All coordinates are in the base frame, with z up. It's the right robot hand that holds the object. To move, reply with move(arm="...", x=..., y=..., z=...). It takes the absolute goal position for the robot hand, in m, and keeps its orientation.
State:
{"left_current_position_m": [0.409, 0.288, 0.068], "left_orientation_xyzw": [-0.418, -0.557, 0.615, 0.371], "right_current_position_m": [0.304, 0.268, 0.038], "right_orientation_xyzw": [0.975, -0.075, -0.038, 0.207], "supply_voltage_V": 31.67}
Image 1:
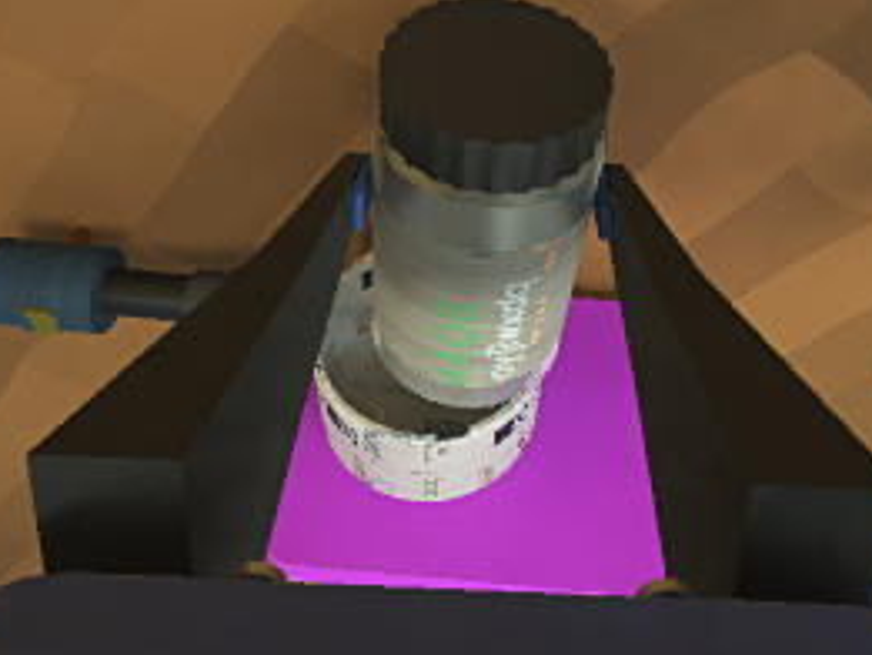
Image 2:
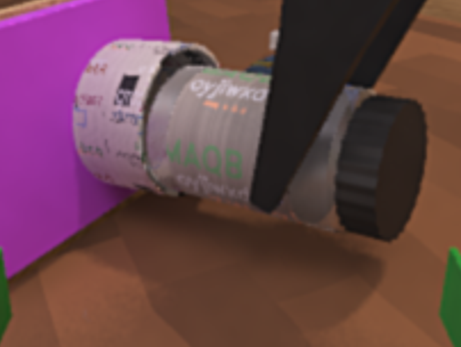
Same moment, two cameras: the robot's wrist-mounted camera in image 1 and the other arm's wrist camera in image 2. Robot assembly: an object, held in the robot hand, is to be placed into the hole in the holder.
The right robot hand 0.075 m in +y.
move(arm="right", x=0.304, y=0.343, z=0.038)
